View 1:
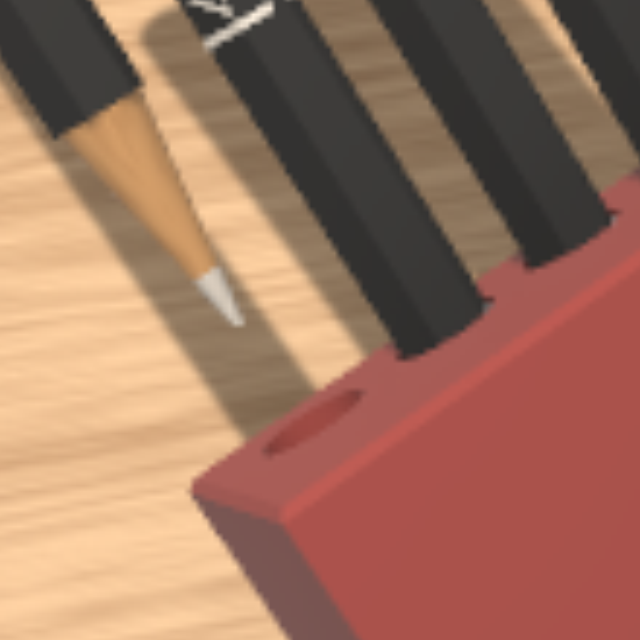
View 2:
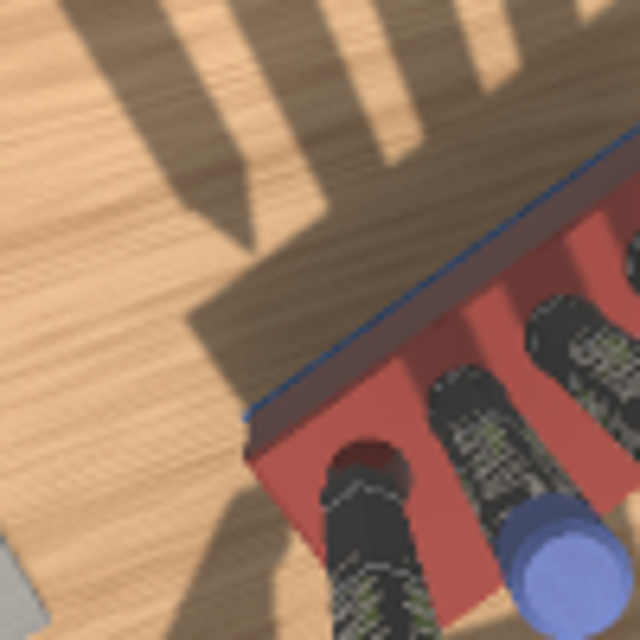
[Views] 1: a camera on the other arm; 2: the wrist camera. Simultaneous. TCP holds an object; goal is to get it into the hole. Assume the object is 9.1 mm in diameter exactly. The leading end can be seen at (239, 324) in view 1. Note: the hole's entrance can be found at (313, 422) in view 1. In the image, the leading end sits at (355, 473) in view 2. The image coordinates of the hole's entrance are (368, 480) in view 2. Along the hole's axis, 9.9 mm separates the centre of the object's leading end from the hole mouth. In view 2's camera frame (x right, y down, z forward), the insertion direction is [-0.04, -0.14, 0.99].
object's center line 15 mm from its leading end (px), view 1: (141, 174)
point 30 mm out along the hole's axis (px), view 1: (116, 118)
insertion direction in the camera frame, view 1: [0.51, 0.83, 0.23]
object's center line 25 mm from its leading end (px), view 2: (362, 510)
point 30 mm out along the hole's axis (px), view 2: (378, 525)
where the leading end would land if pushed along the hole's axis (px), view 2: (353, 460)
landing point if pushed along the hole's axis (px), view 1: (302, 421)
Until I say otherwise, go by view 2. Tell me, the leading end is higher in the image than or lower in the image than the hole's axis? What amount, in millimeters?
2.3 mm higher
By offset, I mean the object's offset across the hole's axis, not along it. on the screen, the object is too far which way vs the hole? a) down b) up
b
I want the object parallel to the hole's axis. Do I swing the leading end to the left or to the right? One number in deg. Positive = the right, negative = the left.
0.0
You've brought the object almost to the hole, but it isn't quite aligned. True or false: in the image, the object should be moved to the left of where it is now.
False
